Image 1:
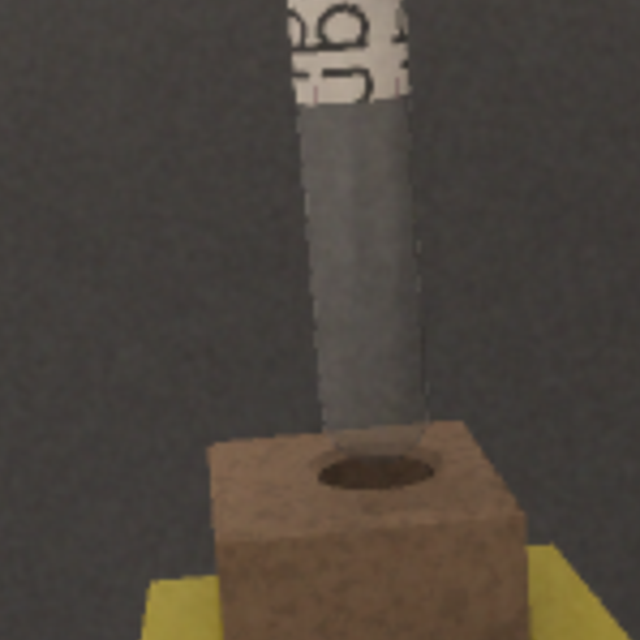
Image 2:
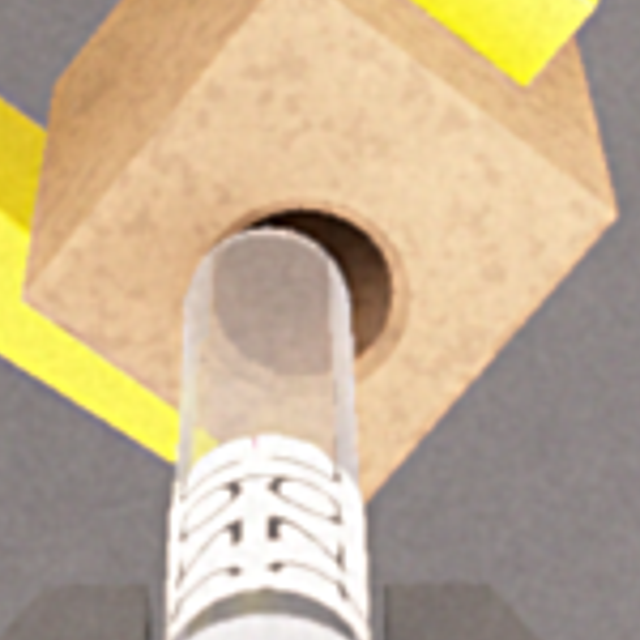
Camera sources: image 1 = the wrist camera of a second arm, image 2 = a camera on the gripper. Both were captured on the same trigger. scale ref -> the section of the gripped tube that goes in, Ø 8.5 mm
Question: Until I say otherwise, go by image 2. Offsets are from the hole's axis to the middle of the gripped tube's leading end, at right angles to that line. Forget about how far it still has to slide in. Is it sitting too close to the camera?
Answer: Yes
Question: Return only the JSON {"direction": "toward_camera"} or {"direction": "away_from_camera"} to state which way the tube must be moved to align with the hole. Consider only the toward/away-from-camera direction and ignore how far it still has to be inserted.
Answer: {"direction": "away_from_camera"}
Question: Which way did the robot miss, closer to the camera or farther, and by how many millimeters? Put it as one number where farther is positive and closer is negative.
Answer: -1.5 mm
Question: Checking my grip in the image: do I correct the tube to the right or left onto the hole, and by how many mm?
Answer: Right, 1.9 mm
